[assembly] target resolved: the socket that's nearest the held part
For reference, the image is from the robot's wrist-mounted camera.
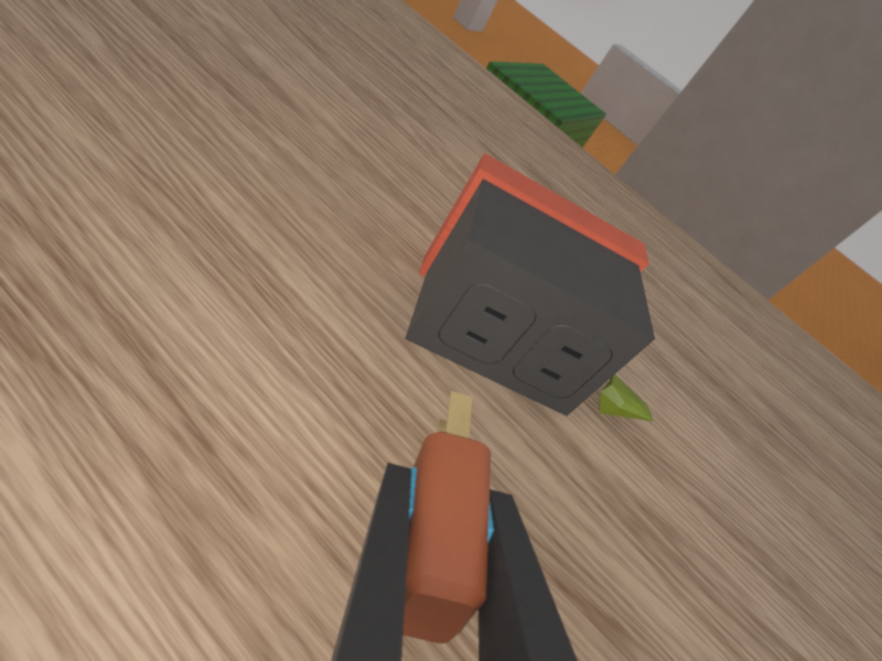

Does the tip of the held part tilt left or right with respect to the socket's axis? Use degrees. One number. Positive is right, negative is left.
-3.2
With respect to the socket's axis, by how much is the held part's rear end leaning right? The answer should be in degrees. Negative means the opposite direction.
+3.2
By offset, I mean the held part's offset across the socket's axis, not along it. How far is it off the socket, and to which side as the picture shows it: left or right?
5 mm to the left
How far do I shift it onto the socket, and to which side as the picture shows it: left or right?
5 mm to the right
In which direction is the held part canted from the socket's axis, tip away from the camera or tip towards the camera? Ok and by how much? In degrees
Away, 3.3°
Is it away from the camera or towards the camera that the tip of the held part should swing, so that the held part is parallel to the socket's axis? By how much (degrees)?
Towards, 3.3°
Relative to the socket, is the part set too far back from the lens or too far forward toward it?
Too far back from the lens, 5 mm.
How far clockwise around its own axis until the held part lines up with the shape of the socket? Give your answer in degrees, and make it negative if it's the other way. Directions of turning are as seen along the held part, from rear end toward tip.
+11.1
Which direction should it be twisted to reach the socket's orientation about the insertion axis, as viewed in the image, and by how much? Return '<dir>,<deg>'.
clockwise,11.1
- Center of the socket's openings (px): (485, 326)
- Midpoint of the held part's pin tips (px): (454, 408)
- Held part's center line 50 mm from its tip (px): (436, 574)
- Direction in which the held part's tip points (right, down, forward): [0.10, -0.61, 0.78]
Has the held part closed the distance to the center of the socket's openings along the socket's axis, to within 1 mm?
No
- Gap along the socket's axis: 3.4 cm
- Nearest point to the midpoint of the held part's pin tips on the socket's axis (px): (473, 401)
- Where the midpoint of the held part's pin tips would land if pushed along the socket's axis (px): (469, 333)
